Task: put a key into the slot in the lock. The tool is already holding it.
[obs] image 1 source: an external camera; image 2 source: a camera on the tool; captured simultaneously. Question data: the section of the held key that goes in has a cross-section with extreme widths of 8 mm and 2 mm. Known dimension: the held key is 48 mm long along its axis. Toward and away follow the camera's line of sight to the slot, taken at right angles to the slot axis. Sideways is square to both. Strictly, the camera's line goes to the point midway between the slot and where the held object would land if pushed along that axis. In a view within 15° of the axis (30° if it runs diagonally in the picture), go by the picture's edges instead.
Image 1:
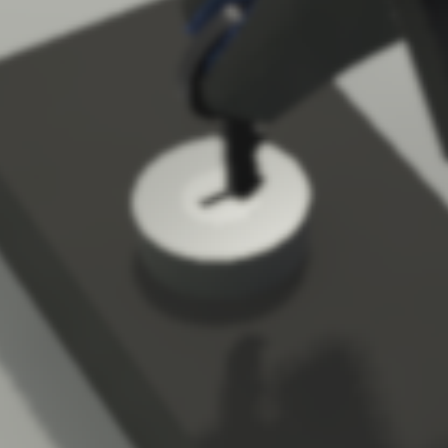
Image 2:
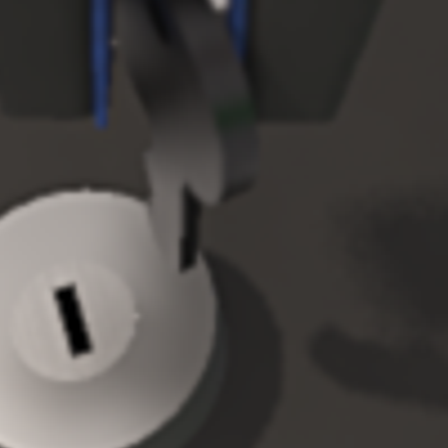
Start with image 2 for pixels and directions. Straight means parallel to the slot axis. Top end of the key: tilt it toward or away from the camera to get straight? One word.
away
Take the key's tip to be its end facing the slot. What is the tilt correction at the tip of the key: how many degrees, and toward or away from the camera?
5° toward the camera
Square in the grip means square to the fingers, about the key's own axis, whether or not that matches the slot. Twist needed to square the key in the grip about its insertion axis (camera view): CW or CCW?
CW
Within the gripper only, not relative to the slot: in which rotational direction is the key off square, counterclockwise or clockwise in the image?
Counterclockwise
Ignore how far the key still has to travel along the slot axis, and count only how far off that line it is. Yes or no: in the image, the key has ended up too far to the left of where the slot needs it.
No
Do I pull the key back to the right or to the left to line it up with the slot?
left
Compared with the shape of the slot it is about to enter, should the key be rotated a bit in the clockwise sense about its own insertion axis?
Yes
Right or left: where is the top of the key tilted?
right
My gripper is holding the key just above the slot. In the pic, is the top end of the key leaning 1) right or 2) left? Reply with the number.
1
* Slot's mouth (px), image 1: (220, 196)
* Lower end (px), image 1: (248, 196)
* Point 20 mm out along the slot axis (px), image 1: (213, 115)
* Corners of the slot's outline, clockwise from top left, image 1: (196, 201), (238, 183), (245, 192), (203, 209)
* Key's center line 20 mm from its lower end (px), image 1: (242, 124)
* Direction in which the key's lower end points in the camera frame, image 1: [0.02, 0.57, 0.82]
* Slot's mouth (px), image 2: (73, 320)
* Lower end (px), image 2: (169, 248)
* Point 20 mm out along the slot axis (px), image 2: (27, 246)
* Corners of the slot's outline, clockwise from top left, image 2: (52, 289), (74, 282), (94, 351), (71, 359)
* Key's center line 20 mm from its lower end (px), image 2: (172, 160)
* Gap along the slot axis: 11.0 mm
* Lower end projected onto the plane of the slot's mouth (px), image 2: (185, 288)
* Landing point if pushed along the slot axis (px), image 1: (251, 240)
